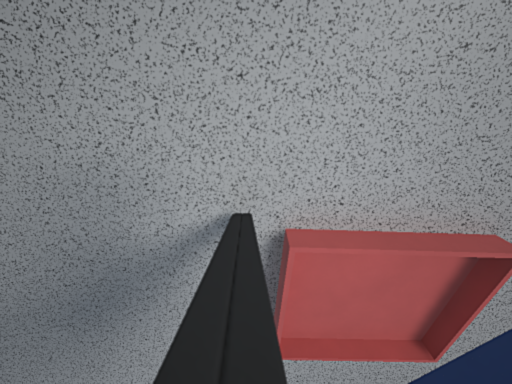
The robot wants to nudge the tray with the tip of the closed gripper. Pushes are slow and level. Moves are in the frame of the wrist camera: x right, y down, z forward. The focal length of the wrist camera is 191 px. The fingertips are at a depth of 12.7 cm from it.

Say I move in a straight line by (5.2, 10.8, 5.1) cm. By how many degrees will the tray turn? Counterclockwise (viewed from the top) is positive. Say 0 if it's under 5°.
16

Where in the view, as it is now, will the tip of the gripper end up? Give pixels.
(301, 323)

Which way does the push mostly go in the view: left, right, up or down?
down

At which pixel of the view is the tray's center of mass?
(368, 299)

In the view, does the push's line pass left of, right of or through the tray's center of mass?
Left of it

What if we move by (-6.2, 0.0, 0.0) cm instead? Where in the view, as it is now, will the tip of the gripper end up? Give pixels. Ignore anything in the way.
(149, 215)
